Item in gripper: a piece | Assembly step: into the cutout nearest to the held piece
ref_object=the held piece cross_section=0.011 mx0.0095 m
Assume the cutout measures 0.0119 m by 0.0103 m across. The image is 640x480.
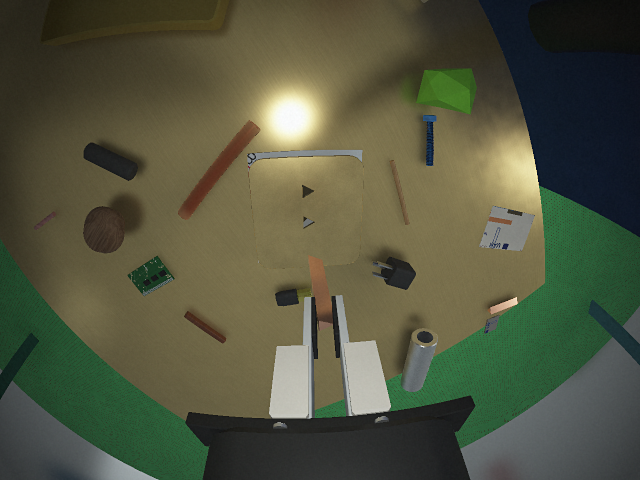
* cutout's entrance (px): (307, 222)
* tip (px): (313, 260)
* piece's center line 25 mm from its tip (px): (317, 286)
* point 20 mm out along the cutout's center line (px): (308, 231)
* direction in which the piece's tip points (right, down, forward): [-0.14, -0.61, 0.78]
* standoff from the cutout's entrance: 63 mm
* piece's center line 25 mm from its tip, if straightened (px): (316, 280)
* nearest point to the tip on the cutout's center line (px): (312, 256)
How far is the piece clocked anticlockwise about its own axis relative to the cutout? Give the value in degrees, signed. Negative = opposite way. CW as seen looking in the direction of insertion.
2
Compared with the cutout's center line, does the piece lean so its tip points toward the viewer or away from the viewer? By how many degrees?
12° toward
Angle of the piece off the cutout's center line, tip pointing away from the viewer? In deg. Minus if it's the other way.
-12
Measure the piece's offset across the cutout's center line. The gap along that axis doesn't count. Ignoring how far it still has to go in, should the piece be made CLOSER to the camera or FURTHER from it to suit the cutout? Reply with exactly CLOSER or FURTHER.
CLOSER
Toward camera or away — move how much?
3 mm toward the camera.
